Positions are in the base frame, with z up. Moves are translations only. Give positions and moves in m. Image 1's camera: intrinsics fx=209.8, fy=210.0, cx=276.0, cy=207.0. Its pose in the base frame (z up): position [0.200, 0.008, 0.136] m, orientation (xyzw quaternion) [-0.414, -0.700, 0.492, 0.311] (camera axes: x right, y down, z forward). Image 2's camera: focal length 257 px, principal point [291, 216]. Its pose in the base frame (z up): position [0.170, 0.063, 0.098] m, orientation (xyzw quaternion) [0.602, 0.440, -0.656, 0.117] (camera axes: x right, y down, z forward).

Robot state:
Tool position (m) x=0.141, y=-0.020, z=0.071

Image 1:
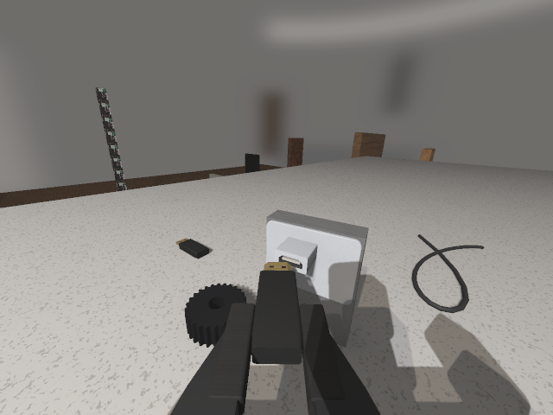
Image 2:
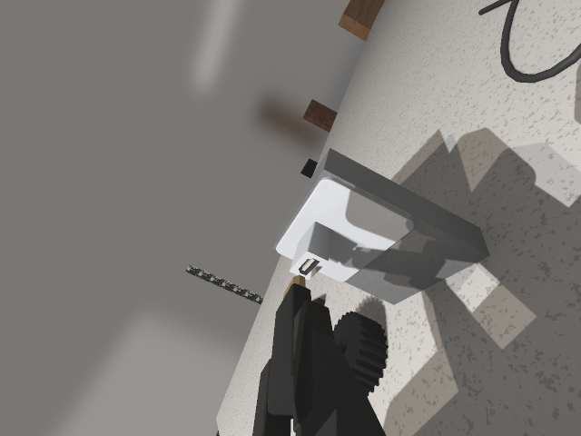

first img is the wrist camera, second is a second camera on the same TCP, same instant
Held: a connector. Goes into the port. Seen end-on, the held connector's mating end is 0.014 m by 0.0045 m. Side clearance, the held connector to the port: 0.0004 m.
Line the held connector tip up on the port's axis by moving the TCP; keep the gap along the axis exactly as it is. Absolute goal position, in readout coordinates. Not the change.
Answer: x=0.141, y=-0.018, z=0.068
